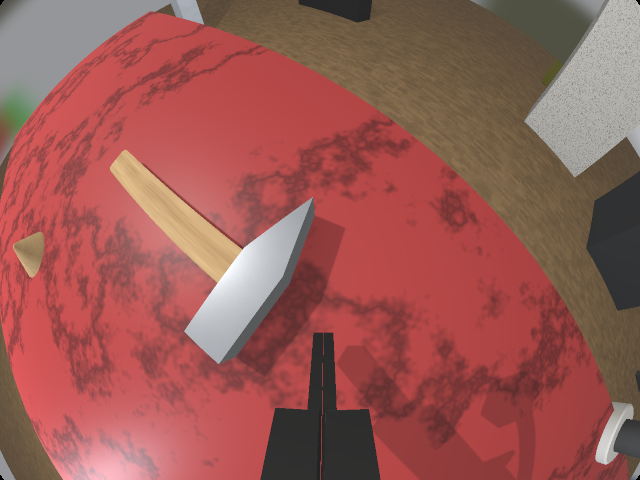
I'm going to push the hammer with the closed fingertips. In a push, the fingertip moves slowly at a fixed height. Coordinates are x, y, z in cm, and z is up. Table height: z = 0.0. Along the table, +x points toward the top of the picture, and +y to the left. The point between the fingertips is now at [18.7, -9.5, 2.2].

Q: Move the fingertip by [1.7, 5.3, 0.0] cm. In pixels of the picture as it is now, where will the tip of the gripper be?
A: [229, 310]

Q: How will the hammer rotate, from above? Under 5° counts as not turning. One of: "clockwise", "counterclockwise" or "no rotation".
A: clockwise
